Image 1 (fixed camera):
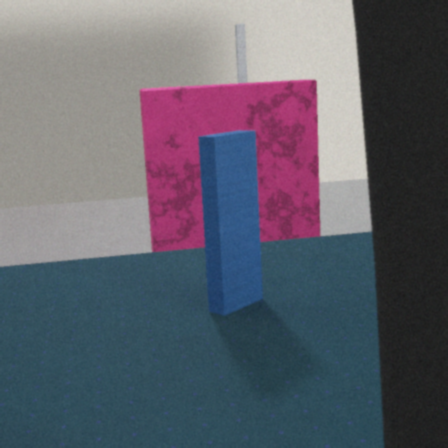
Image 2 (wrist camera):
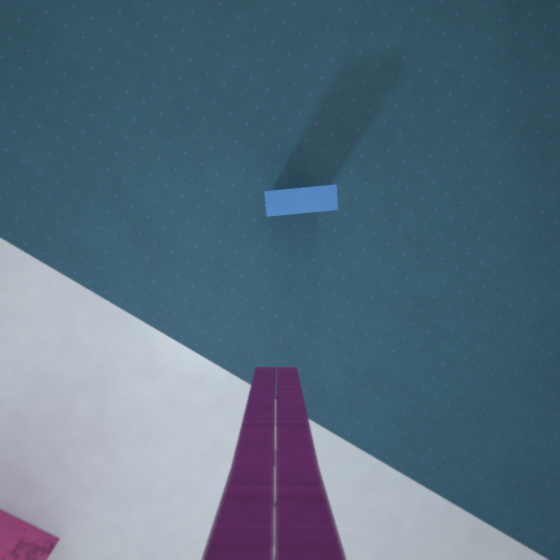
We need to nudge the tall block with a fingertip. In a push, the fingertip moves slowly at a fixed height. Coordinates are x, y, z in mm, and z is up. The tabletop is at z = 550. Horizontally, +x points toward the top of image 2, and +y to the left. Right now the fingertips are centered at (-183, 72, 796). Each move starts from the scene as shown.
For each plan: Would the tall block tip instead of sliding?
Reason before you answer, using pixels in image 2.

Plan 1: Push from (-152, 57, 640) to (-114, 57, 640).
Center of mass: (296, 200)
Path: (297, 235) to (298, 181)
The push is 90 mm up, and the edge of the base is 8 mm past the center of mass.
Tipping takes table friction over about 0.1, and most tables have more.
Answer: Yes.

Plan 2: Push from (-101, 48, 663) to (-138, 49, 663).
Center of mass: (296, 200)
Path: (313, 159) to (311, 218)
The push is 113 mm up, and the edge of the base is 9 mm past the center of mass.
Tipping takes table friction over about 0.1, and most tables have more.
Answer: Yes.
